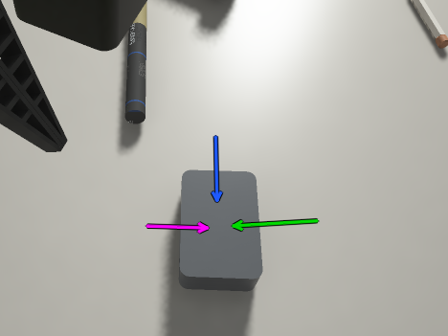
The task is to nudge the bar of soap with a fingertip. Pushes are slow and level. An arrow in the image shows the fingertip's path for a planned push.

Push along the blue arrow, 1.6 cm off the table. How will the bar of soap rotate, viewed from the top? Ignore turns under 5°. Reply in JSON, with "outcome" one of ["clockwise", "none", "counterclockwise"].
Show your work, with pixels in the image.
The push goes from (215, 137) to (217, 200).
In the image, it goes mostly down.
The center of mass is at (218, 228).
The push's line passes through the center of mass.
Pushing down, through the center of mass, slides it with almost no turn.
Answer: {"outcome": "none"}
